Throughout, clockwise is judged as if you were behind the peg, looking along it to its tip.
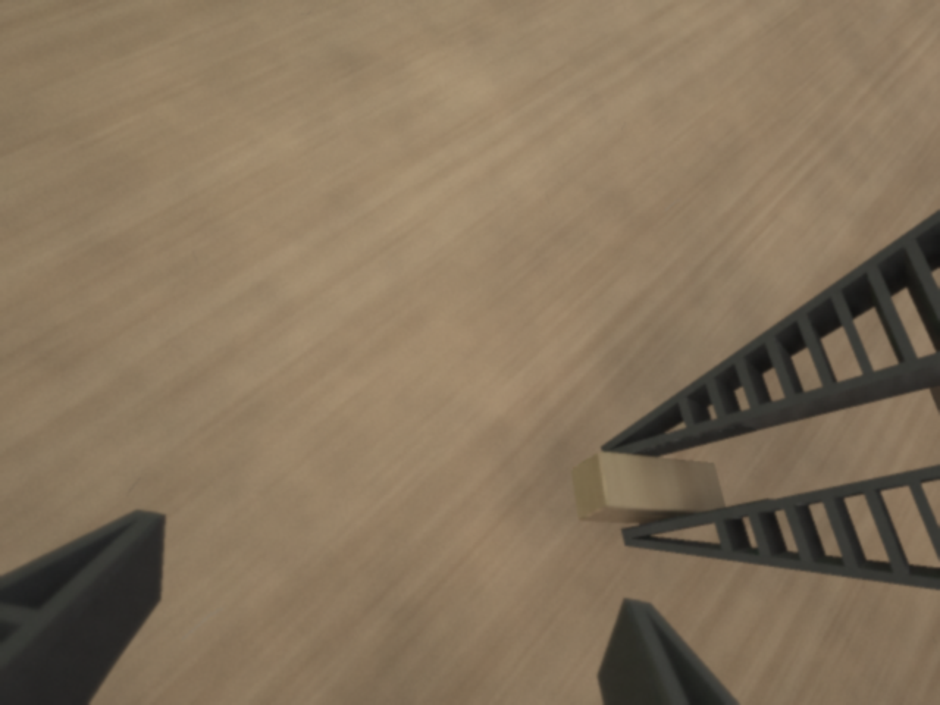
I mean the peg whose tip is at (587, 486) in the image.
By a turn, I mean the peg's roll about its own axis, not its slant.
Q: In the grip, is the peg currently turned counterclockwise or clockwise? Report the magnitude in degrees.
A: clockwise, 6°

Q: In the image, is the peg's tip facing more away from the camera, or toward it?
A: toward
